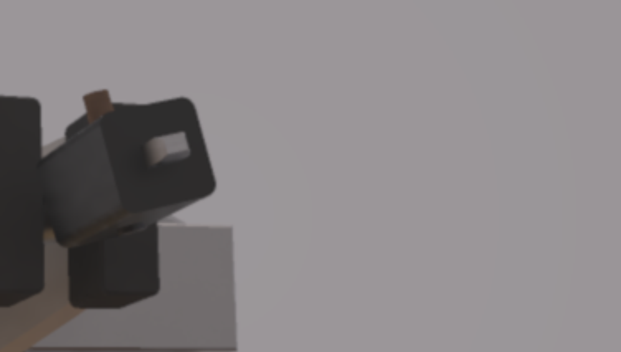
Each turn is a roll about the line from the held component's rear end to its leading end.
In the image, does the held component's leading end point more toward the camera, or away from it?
toward
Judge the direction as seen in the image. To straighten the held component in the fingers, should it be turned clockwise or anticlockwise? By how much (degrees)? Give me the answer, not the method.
clockwise, 14°
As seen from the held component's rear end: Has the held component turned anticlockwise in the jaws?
no
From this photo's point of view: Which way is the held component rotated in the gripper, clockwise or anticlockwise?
anticlockwise
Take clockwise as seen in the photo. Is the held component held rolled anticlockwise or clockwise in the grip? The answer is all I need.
anticlockwise
